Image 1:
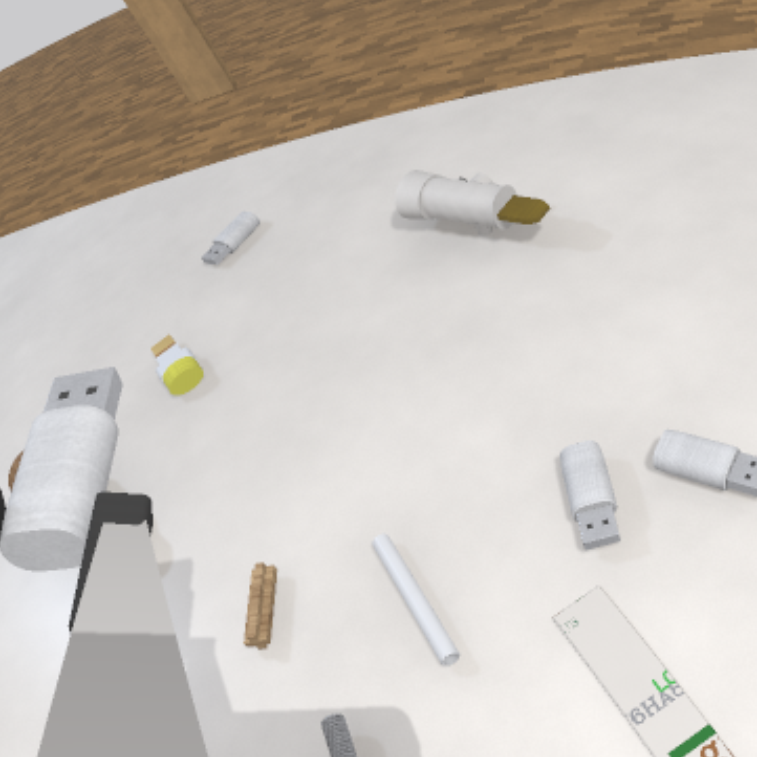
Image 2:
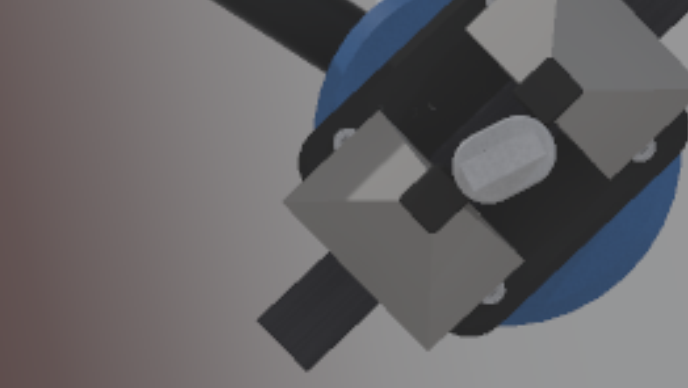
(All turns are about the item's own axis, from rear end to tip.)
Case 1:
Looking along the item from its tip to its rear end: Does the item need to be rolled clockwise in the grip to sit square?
no
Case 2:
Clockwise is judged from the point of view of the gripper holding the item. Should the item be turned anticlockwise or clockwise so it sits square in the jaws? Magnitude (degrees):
clockwise, 16°
